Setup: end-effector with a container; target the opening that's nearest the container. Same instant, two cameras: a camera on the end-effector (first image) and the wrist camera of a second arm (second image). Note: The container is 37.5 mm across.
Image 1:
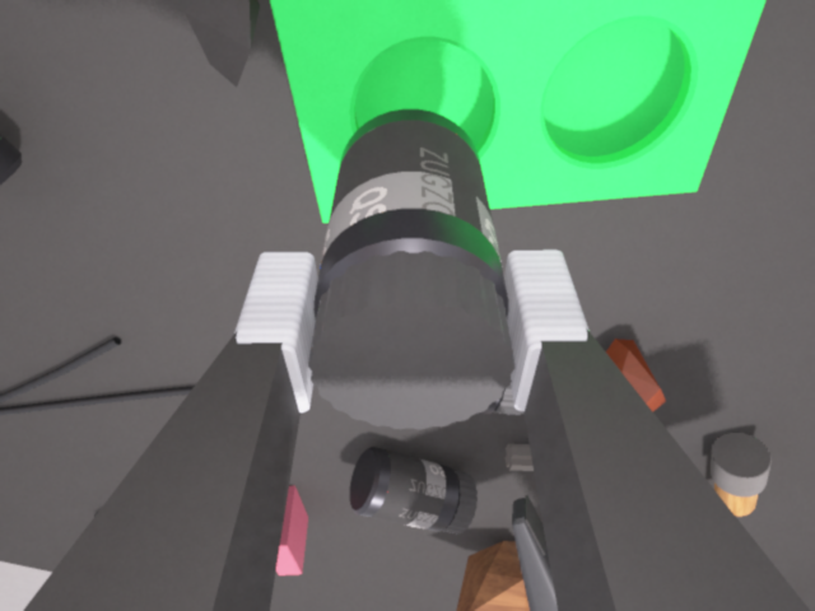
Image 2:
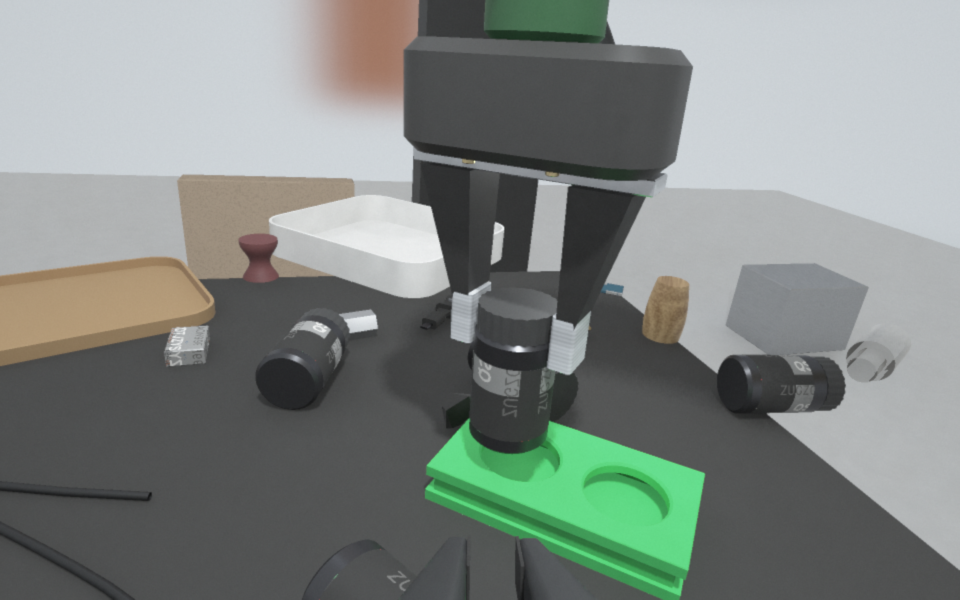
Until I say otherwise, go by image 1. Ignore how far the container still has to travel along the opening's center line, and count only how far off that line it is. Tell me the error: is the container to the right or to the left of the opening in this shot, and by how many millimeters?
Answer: To the left, 5.5 millimeters

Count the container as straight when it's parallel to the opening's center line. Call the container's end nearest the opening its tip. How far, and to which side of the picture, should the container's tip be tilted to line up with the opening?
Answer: 2° to the left

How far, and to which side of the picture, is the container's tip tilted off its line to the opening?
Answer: 2° to the right

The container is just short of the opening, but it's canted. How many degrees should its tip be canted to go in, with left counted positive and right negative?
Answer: +2°

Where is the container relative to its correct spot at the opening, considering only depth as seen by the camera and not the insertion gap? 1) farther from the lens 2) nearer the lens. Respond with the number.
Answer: 1
